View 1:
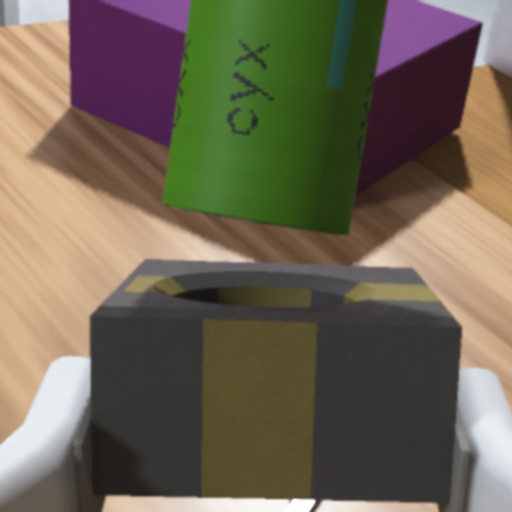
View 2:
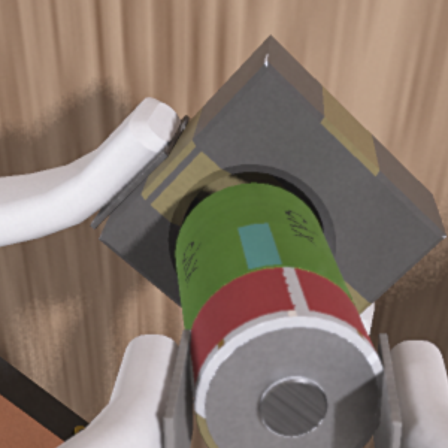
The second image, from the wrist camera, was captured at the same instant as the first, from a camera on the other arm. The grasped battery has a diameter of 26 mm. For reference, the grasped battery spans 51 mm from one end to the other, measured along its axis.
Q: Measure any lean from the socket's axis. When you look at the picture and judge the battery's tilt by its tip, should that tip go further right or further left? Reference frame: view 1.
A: The tip should go further right.
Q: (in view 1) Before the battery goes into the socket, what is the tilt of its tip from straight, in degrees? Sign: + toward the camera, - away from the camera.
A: +5°
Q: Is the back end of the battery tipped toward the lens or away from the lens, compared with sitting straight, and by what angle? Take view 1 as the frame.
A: Away from the lens, 5°
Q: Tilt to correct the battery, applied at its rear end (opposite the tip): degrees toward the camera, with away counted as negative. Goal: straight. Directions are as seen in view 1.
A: 5°
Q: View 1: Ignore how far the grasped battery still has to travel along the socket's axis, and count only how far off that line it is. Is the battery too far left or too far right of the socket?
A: left
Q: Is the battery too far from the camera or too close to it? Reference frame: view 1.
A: Too far from the camera, by 1.6 mm.
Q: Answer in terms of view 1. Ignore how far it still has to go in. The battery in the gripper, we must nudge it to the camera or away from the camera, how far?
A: To the camera, 1.6 mm.
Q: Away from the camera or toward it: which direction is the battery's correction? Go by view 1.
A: Toward the camera.
